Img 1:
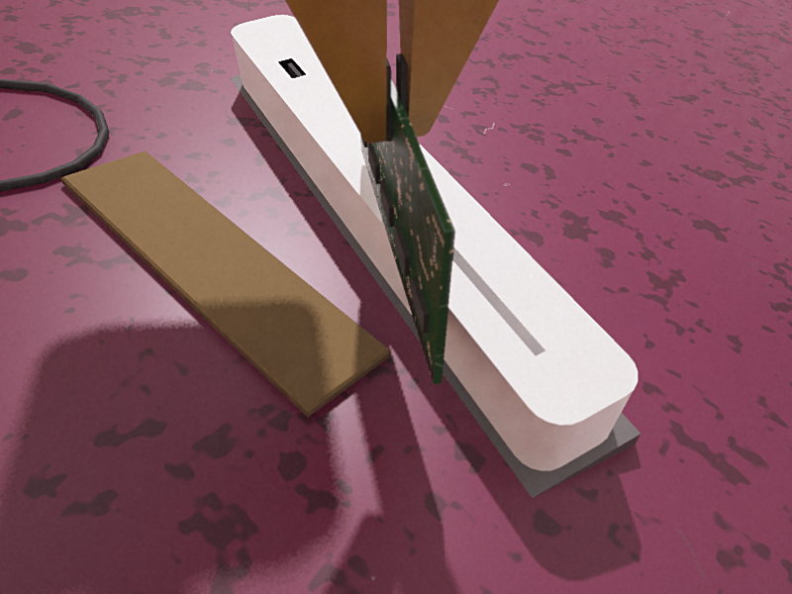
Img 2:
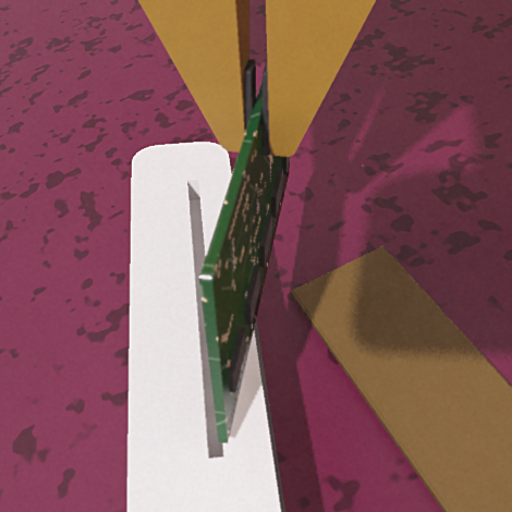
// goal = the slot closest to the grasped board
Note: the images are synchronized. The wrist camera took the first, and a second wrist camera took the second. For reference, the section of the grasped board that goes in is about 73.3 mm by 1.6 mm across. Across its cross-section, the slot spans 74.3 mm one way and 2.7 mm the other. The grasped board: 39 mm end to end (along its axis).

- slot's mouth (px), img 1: (440, 238)
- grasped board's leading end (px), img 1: (394, 247)
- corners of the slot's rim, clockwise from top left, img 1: (363, 157), (372, 154), (544, 349), (533, 354)
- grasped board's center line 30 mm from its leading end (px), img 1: (392, 132)
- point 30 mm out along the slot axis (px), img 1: (447, 126)
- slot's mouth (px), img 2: (202, 293)
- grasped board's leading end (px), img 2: (260, 284)
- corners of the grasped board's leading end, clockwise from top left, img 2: (281, 177), (288, 177), (229, 436), (220, 435)
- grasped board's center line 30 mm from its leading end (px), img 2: (258, 157)
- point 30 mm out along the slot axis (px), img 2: (188, 171)
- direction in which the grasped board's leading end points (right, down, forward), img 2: [0.01, 0.65, 0.76]
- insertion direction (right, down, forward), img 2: [0.01, 0.64, 0.77]
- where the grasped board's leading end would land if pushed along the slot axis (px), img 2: (260, 291)
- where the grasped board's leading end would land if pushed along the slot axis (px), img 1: (394, 254)

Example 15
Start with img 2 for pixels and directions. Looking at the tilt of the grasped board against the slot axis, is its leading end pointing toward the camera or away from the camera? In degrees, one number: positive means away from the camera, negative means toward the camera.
0

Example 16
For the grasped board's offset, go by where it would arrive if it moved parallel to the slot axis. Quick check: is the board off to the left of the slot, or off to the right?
It's off to the right.

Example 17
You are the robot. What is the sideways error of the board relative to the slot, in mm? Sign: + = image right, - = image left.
+11.7 mm

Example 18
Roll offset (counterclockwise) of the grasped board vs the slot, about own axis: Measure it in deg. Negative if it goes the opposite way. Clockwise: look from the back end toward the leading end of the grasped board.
-16

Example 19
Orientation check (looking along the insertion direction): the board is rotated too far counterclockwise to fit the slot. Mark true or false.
False

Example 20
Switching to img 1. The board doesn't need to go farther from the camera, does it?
Yes, it does.

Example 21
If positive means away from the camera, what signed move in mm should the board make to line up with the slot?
+5.3 mm
